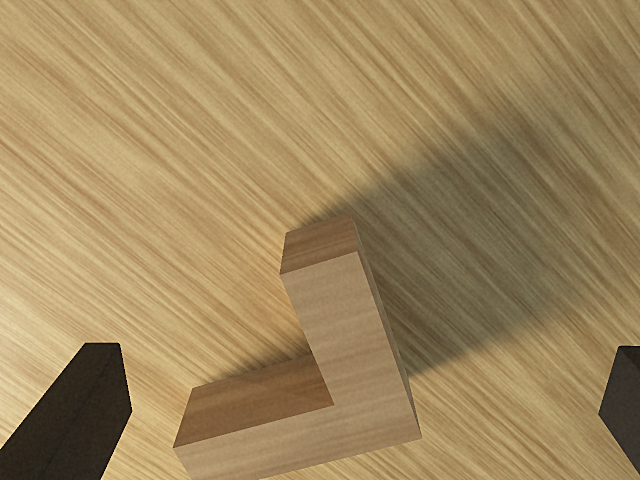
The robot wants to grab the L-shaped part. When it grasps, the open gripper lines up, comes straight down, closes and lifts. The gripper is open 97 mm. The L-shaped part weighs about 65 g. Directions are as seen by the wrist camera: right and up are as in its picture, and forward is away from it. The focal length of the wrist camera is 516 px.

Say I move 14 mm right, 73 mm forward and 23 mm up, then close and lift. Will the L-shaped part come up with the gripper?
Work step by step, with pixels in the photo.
Open fingertips: (247, 255) and (530, 257)
Their height above the table: 10 mm
Way in: clear.
The fingers overlap it by 22 mm from their tips.
Width at the pads: 24 mm
Once gripped, the pads press on it head-on.
Weight: about 65 g
Center of mass: (314, 373), 46 mm horizontally from the middle of where it's gripped
The pads can hold that.
Answer: Yes

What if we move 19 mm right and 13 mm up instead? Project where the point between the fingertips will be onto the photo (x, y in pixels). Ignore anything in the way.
(462, 314)

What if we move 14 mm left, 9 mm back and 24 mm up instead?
(297, 260)
